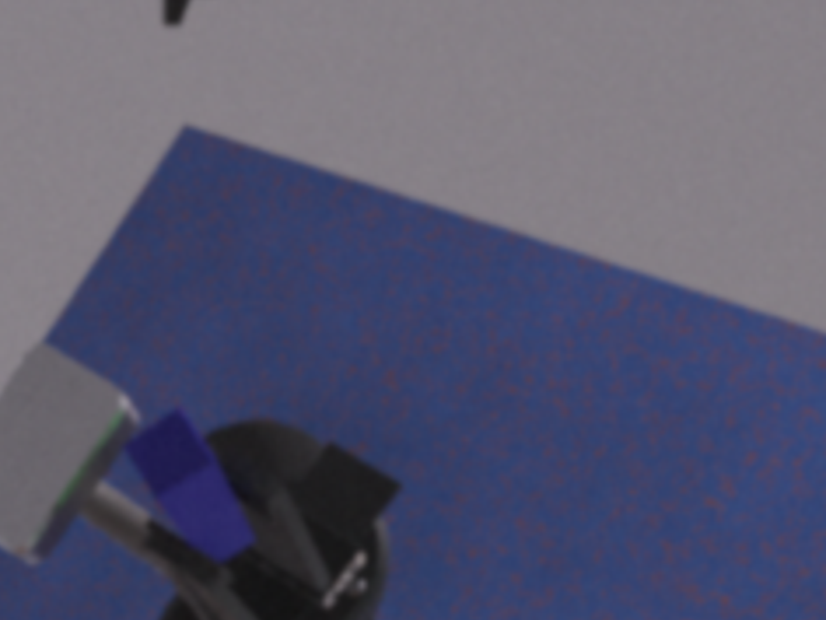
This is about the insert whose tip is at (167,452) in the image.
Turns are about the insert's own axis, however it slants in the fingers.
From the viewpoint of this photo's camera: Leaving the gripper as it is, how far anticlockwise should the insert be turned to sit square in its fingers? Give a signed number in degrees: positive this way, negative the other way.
22.7
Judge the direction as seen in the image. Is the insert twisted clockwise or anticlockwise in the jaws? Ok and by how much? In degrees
Clockwise, 22.7°
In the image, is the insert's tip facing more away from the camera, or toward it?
Toward
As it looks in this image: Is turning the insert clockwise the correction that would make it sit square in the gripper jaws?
No
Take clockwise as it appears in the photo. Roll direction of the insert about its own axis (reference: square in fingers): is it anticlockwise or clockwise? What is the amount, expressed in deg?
Clockwise, 22.7°
